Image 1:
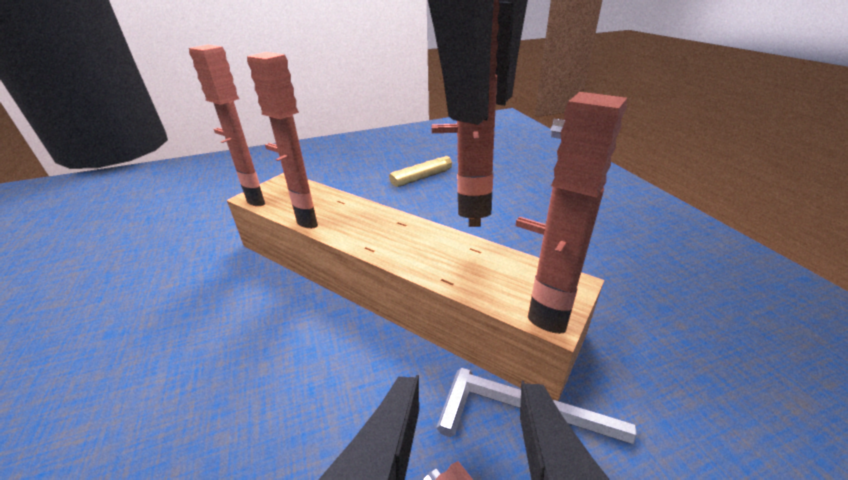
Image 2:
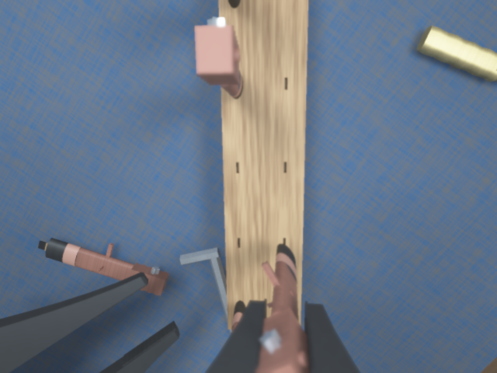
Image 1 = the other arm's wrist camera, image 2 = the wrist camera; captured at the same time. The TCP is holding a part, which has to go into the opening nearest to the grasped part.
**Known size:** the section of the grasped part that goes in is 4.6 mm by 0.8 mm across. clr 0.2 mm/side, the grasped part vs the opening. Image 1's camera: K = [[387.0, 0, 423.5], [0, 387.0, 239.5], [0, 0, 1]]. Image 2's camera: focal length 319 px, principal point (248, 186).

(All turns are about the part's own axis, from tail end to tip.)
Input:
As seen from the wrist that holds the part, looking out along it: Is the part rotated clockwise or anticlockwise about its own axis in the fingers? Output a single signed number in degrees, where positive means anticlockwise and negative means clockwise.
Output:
30
